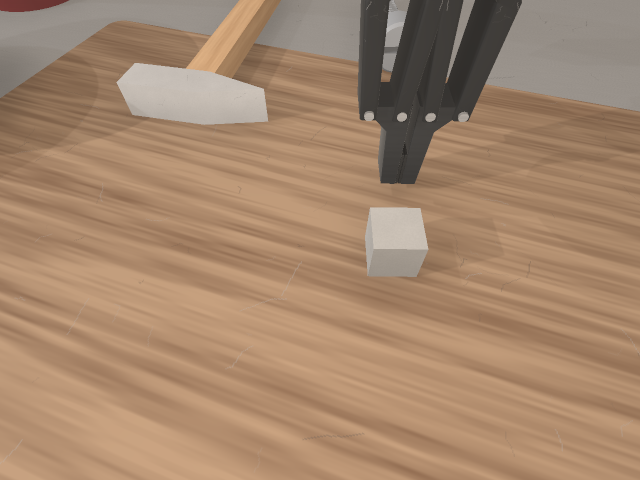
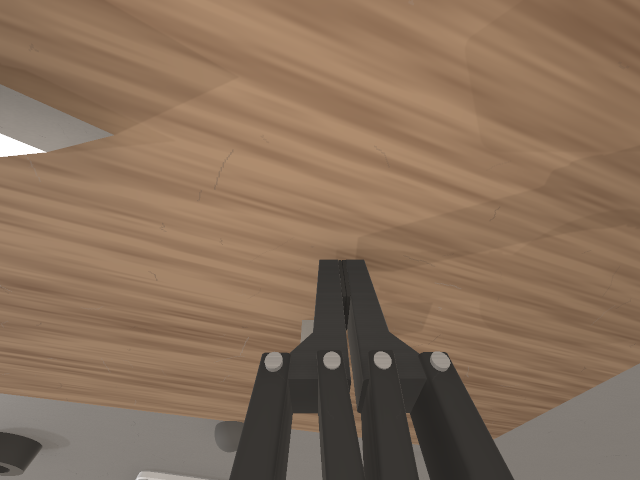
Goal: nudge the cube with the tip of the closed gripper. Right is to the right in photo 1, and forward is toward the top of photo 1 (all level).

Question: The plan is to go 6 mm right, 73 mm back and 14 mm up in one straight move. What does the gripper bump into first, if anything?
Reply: The cube
